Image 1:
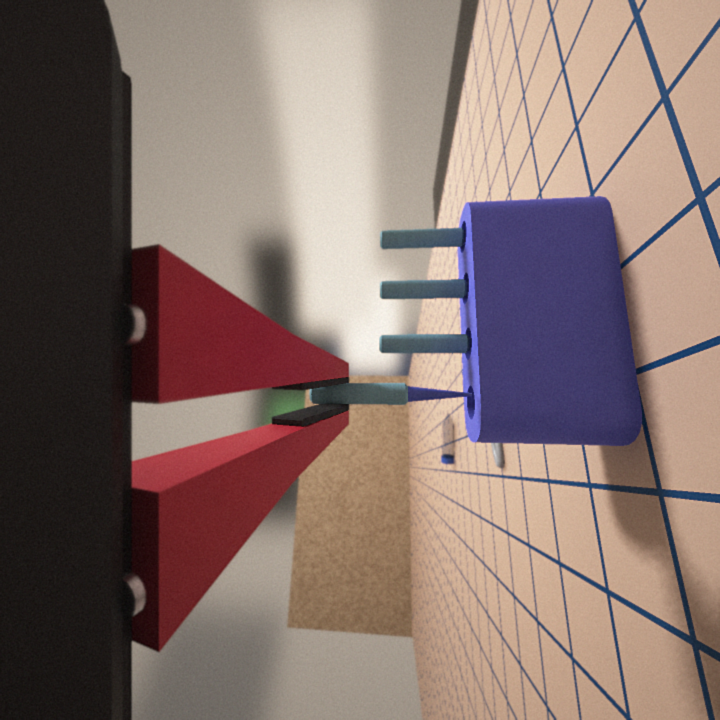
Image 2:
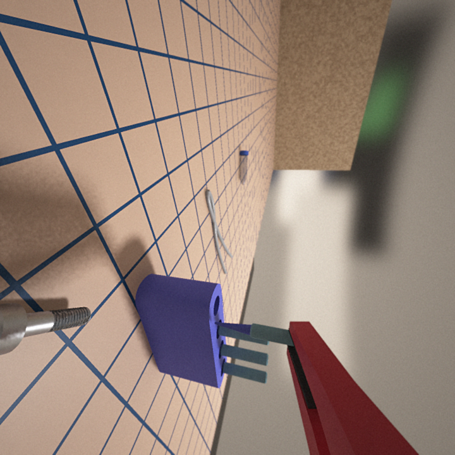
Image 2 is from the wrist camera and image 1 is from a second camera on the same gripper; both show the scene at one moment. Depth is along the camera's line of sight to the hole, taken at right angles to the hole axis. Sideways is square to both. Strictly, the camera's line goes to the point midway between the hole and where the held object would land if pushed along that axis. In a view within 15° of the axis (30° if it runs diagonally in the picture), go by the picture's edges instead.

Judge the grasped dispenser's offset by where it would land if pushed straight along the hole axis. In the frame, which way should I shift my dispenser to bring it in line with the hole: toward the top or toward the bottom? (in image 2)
top
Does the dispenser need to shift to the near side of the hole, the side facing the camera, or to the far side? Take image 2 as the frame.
far
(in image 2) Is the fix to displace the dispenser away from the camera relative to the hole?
Yes
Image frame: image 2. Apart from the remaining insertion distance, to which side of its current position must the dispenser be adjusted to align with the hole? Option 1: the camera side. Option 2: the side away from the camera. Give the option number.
2
